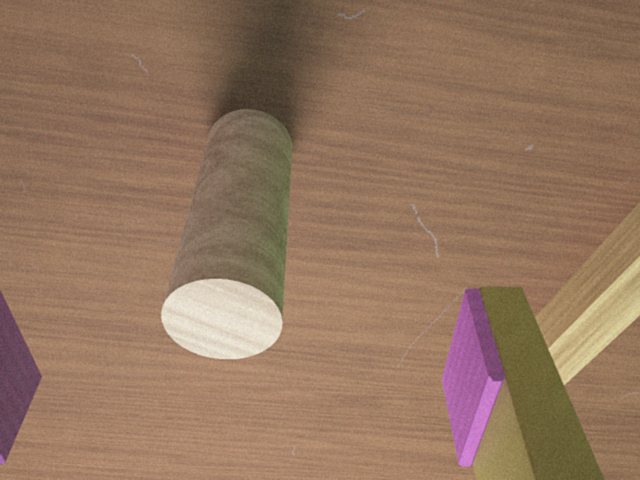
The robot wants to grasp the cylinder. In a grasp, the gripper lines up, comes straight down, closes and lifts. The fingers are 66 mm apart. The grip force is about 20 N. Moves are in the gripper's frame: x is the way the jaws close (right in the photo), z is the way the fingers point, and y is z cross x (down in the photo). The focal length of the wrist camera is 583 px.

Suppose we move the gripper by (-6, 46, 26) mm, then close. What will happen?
The fingers miss it, and close on air.

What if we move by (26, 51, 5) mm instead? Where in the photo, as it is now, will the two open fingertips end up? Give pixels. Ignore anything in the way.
(223, 470) and (525, 472)

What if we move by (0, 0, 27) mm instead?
(77, 222) and (427, 226)

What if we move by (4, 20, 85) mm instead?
(170, 148) and (400, 152)

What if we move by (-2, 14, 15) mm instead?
(65, 319) and (413, 322)
